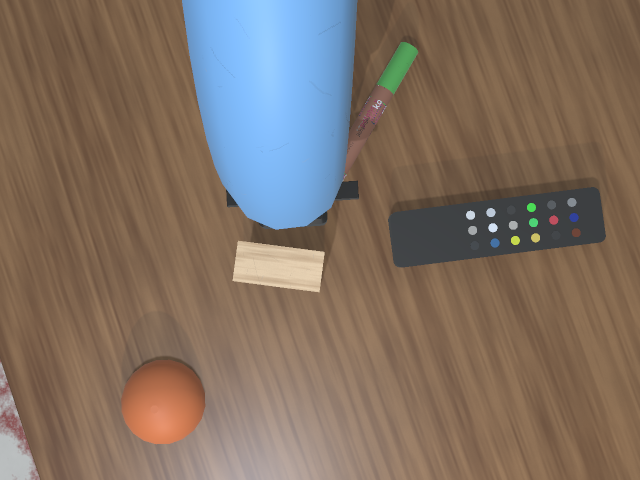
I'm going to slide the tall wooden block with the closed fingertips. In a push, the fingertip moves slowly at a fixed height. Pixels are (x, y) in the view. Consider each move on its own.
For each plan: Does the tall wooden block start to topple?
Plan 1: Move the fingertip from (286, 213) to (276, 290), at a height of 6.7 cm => Yes.
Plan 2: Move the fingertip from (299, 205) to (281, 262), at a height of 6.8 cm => Yes.
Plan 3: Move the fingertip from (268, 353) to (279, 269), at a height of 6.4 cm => Yes.
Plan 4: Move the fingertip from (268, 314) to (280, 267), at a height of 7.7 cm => Yes.
